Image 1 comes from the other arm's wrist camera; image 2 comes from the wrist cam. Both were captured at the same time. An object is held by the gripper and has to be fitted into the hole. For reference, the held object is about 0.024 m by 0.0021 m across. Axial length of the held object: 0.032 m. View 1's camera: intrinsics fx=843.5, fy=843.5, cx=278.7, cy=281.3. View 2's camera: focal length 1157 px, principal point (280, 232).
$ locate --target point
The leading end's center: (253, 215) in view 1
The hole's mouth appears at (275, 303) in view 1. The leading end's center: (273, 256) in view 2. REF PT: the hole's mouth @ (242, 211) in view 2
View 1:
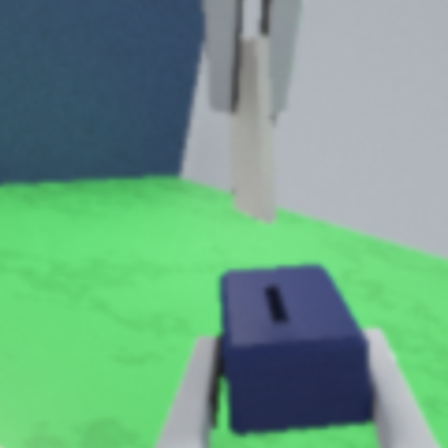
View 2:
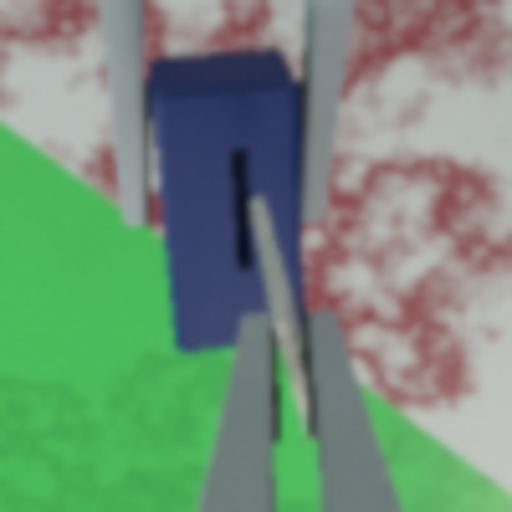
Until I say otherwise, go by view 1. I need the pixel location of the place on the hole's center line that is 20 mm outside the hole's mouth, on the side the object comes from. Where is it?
(269, 202)
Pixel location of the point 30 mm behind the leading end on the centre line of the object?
(245, 51)
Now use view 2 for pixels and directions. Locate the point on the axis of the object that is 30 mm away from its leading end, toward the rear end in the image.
(297, 373)
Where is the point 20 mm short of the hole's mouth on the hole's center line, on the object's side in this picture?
(255, 270)
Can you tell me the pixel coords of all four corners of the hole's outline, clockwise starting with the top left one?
(229, 150), (247, 148), (254, 269), (237, 271)
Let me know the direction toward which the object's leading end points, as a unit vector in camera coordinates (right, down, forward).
[-0.12, -0.55, 0.83]
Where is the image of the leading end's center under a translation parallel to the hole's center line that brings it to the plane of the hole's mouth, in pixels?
(260, 204)
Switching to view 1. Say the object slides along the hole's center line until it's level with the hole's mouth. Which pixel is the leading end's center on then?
(259, 306)
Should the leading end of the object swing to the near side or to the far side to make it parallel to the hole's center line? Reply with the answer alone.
Far side
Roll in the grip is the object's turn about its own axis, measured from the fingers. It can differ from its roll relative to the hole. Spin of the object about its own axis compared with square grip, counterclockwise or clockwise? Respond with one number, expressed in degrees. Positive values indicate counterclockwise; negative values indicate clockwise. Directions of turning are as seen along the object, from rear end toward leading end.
+11
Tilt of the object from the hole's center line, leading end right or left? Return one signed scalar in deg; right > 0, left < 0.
-1
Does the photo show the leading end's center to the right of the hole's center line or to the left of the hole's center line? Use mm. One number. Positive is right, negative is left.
-3.2
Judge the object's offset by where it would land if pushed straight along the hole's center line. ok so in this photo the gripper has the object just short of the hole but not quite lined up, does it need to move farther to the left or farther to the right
farther to the right
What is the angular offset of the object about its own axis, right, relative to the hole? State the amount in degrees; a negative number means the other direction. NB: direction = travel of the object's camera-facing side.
+11
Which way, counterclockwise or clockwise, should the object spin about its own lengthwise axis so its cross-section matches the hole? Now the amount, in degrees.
Clockwise, 11 degrees
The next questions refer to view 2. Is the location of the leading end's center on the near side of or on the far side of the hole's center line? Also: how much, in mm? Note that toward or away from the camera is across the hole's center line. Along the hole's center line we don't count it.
Near side, 0.6 mm
